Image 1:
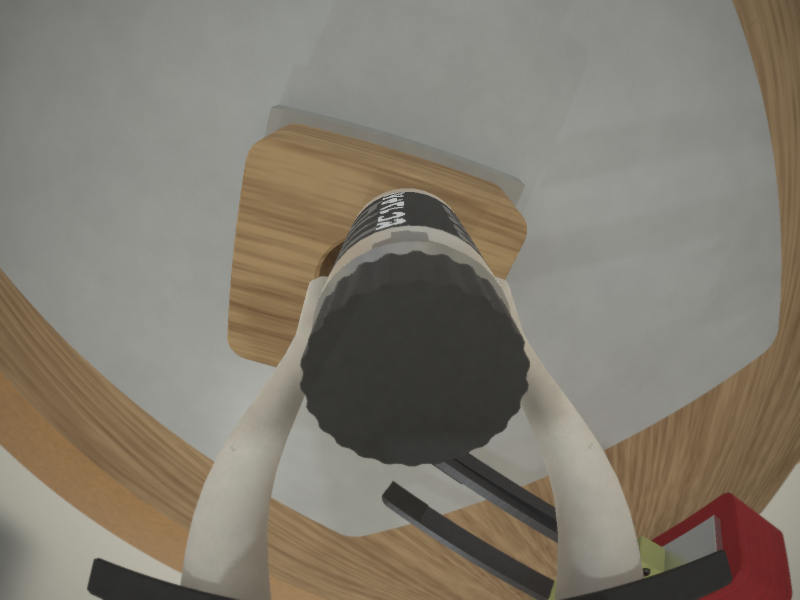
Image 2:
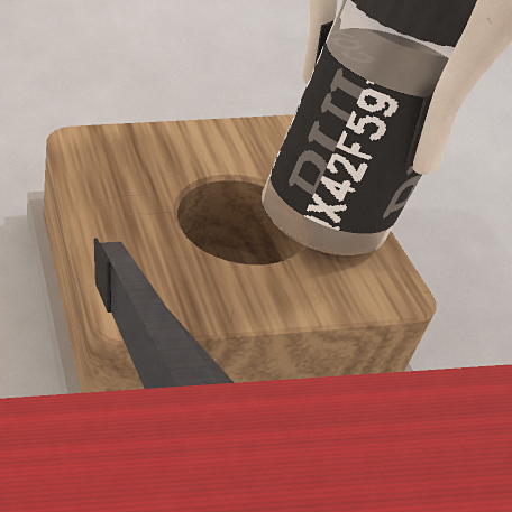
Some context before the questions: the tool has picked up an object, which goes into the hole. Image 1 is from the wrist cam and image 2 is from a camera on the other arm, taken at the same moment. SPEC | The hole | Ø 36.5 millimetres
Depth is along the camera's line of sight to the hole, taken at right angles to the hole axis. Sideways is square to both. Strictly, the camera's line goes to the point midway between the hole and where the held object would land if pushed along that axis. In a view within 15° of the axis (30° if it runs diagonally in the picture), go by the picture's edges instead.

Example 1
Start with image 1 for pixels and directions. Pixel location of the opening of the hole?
[371, 286]
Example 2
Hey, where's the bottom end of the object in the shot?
[406, 243]
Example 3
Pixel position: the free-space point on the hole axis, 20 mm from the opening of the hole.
[367, 321]
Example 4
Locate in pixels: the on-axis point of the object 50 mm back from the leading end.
[411, 317]
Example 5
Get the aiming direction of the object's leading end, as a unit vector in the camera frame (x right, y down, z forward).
[0.00, -0.42, 0.91]
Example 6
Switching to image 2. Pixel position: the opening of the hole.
[243, 217]
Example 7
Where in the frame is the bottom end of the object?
[320, 219]
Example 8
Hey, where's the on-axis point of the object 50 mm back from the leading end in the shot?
[400, 55]
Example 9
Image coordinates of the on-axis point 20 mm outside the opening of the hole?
[257, 159]
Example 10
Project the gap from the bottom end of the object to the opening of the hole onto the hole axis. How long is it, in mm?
2.5 mm
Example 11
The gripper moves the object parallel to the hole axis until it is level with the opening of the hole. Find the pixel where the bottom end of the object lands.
[318, 226]
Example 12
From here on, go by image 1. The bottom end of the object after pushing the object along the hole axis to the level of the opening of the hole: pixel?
[406, 239]
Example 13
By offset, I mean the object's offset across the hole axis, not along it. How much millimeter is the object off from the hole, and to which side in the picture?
10.6 mm to the right
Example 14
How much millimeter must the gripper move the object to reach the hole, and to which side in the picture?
10.6 mm to the left
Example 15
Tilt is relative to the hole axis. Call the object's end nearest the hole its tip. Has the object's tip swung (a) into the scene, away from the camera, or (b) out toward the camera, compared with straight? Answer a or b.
a
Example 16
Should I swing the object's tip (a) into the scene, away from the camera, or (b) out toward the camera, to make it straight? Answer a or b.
b
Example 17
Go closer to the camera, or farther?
Farther.
